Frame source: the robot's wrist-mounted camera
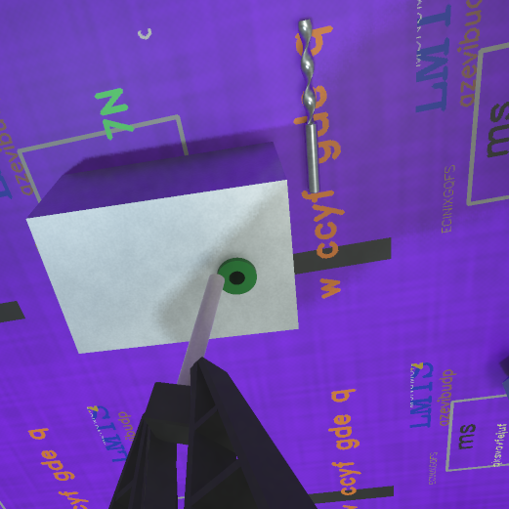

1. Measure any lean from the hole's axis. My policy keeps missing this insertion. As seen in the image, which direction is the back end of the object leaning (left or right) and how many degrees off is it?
Left, 13 degrees

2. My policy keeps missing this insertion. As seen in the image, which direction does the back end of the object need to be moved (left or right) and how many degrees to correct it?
Right, 13 degrees

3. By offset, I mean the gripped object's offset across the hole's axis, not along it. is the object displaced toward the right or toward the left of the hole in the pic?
toward the left

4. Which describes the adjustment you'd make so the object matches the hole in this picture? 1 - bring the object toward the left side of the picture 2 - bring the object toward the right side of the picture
2

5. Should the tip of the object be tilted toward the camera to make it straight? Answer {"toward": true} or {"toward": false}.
{"toward": false}

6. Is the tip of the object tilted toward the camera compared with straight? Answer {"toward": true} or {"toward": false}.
{"toward": true}

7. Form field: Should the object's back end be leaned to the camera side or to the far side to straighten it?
The back end should be leaned 17° to the camera side.

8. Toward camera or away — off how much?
5.0 mm toward the camera.

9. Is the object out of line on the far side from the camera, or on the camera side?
On the camera side, 5.0 mm.
